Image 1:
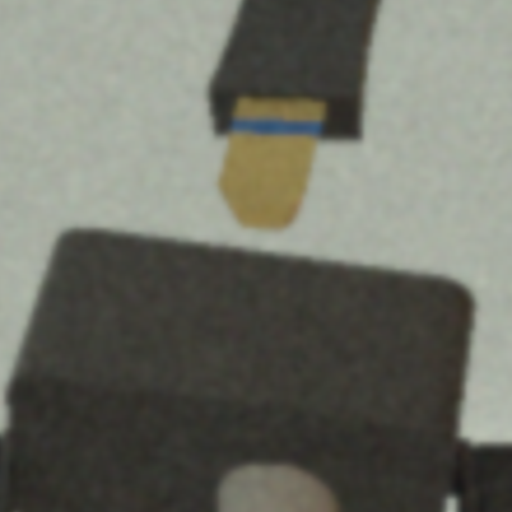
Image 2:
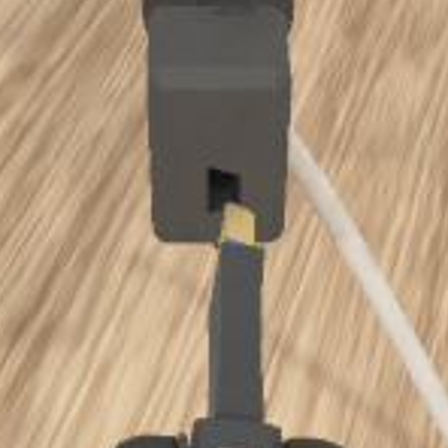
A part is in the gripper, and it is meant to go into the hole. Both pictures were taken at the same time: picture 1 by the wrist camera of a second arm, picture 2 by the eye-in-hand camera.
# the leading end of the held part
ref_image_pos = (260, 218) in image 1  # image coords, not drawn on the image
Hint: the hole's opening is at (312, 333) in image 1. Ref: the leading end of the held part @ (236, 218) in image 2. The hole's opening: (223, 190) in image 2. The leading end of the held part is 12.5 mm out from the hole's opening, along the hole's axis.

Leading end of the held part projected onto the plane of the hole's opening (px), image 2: (234, 156)
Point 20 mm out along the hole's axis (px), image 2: (227, 293)
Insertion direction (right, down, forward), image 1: [-0.16, 0.73, -0.67]
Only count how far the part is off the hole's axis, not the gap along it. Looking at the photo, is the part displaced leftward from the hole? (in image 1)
Yes
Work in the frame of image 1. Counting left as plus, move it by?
-5.8 mm
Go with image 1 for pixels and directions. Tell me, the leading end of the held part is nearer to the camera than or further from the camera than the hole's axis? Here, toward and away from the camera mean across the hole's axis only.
Further
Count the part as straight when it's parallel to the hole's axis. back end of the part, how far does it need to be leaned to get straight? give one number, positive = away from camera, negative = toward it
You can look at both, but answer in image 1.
+2°
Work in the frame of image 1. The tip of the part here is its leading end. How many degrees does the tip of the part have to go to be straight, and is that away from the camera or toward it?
2°, toward the camera
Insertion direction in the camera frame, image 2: [-0.05, -0.74, 0.67]
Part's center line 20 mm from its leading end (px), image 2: (234, 332)
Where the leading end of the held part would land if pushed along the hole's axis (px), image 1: (232, 334)
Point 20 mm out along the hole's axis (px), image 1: (349, 152)
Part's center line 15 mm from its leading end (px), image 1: (291, 88)
